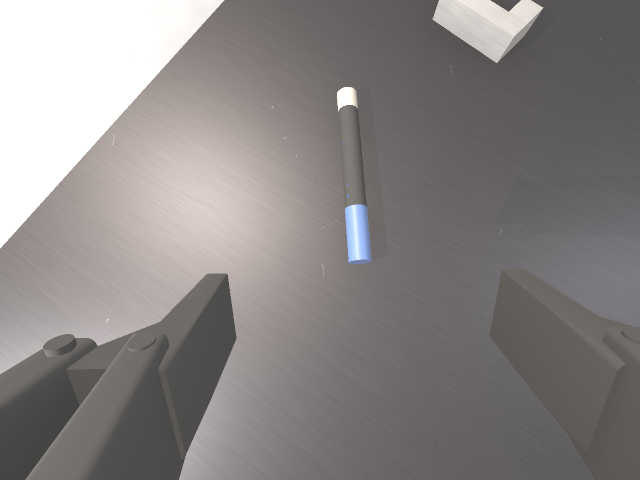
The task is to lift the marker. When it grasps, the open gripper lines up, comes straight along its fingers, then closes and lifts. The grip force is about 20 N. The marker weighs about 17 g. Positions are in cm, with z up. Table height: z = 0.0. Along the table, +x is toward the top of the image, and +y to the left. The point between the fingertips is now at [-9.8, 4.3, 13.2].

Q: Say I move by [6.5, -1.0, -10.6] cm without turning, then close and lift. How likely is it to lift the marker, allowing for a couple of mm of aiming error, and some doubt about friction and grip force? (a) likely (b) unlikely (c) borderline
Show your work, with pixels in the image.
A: Open fingertips: [300, 217] and [415, 215]
Their height above the table: 2.6 cm
Way in: clear.
Between the pads: nothing. They close 0.4 cm short of it.
Answer: b

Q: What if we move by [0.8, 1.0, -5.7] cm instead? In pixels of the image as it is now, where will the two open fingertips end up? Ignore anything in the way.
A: [249, 296] and [410, 294]

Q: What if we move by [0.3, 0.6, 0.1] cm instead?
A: [213, 297] and [475, 293]
